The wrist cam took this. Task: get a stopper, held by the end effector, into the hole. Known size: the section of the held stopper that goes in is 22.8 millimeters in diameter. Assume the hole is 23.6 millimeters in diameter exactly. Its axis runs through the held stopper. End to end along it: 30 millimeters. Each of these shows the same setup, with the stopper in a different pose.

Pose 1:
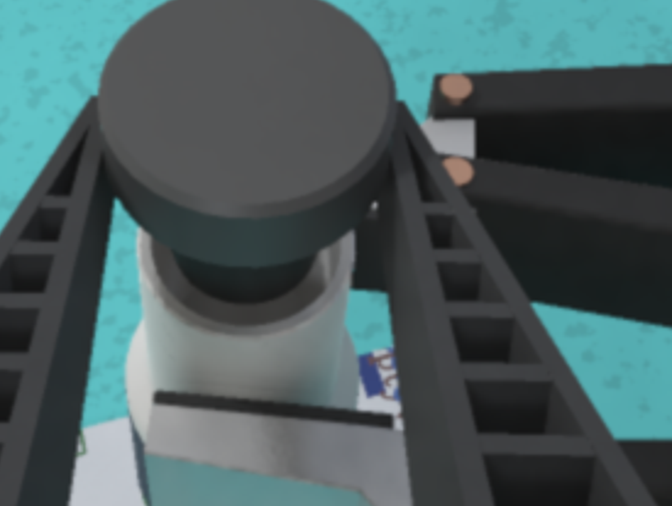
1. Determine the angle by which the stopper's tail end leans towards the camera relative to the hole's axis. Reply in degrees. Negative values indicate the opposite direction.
-1
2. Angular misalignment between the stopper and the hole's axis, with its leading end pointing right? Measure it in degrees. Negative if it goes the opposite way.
0
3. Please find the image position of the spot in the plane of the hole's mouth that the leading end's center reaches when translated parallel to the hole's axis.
(244, 240)

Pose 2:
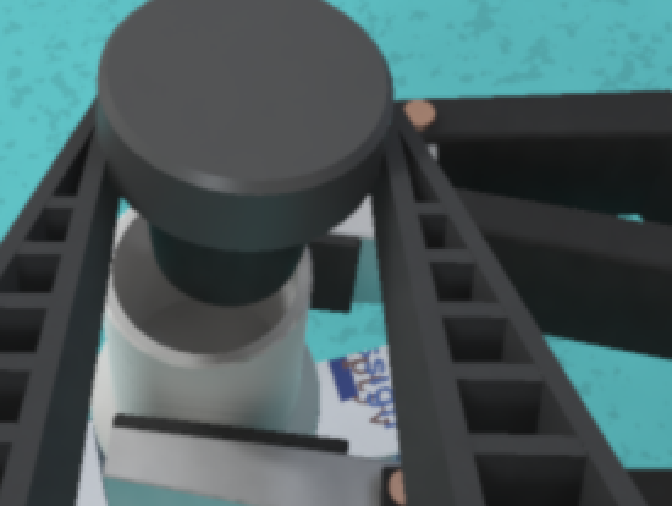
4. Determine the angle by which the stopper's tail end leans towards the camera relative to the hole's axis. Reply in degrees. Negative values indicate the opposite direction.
-6
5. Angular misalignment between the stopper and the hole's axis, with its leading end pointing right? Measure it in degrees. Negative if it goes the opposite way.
-4
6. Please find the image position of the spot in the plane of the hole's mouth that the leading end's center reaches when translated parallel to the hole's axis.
(225, 267)

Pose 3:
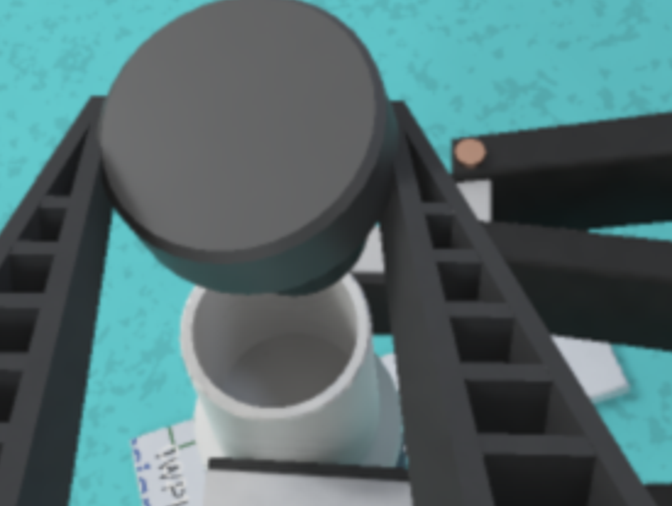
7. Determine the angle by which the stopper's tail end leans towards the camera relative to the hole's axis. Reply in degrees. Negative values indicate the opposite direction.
3
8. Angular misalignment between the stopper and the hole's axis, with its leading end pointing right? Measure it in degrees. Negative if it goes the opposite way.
9
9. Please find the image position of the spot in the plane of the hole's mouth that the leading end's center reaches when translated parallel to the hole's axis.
(314, 315)
